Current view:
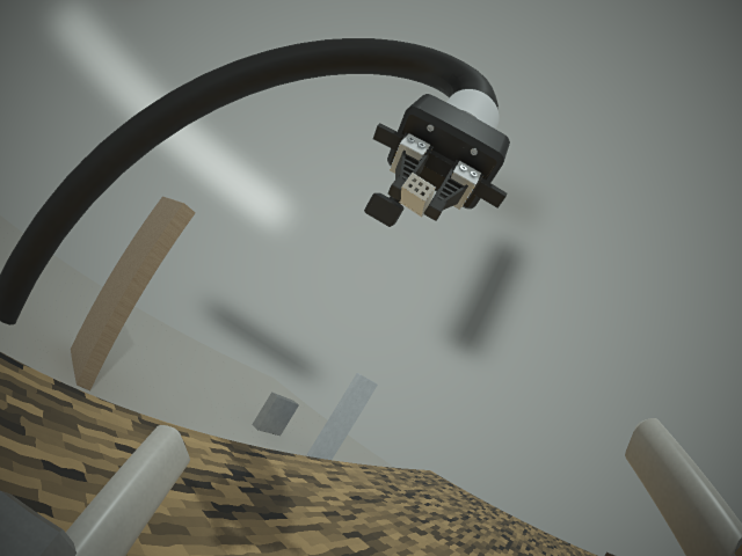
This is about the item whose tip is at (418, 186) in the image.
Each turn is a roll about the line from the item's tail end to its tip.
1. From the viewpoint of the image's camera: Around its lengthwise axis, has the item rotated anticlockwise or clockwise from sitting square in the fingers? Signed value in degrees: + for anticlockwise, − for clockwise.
-5.5

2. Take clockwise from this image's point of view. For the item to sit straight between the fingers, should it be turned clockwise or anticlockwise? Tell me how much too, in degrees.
Anticlockwise, 5.5°
